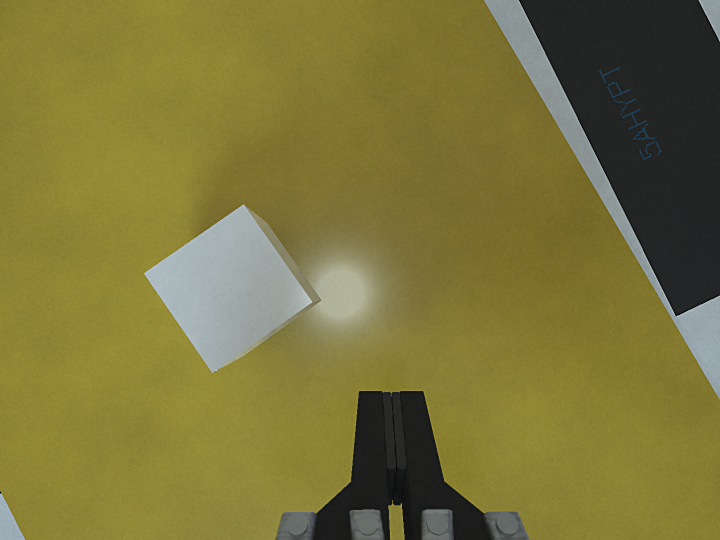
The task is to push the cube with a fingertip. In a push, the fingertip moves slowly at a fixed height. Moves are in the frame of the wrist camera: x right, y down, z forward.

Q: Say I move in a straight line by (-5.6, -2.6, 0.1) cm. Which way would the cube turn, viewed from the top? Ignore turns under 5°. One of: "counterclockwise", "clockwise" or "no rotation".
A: clockwise

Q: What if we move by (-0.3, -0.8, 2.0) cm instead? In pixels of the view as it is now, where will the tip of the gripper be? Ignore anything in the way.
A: (375, 368)

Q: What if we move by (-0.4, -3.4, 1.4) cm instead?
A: (374, 293)
